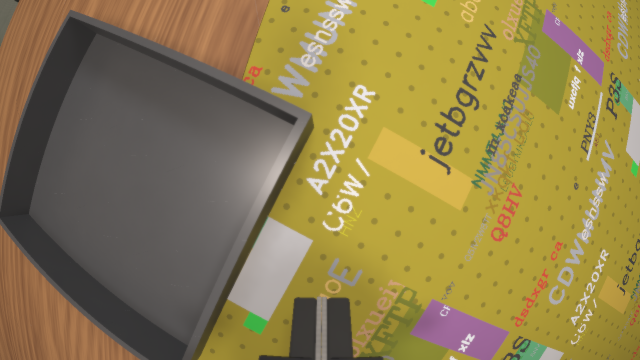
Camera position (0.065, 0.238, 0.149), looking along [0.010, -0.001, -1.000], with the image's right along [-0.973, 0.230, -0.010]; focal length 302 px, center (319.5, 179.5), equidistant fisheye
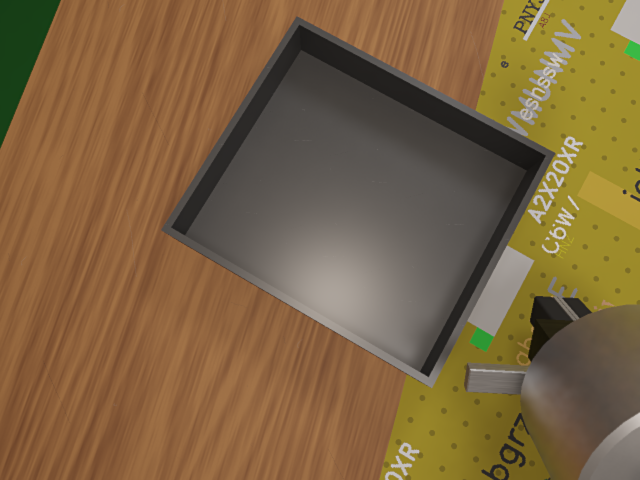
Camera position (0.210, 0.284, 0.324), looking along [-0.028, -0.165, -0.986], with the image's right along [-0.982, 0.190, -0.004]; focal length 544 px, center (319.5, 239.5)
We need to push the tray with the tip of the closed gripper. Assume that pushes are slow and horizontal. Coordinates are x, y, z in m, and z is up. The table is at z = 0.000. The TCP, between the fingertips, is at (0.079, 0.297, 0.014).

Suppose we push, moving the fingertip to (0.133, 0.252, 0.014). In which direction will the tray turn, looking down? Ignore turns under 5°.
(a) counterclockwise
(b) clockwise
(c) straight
c
